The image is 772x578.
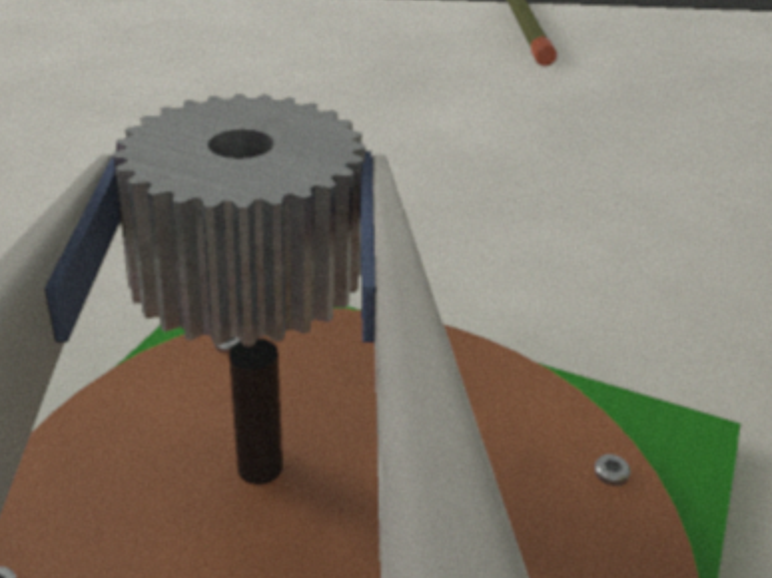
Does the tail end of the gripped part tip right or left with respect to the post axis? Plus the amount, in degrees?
Right, 1 deg
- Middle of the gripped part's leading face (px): [246, 271]
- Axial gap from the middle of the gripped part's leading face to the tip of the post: 11.4 mm
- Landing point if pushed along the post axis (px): [249, 327]
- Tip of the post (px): [253, 353]
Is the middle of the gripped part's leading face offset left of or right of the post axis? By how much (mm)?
Left, 0.4 mm
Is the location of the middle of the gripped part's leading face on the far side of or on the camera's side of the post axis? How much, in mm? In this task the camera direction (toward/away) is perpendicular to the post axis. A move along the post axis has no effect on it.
Far side, 7.0 mm
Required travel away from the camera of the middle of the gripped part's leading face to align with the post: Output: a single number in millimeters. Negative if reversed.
-7.0
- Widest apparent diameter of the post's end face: 50 px
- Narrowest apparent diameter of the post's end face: 32 px
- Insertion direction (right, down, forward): [-0.01, 0.88, 0.48]
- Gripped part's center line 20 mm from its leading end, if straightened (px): [239, 164]
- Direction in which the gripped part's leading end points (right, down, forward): [-0.03, 0.88, 0.48]
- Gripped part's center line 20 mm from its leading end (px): [241, 165]
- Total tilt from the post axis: 1 deg
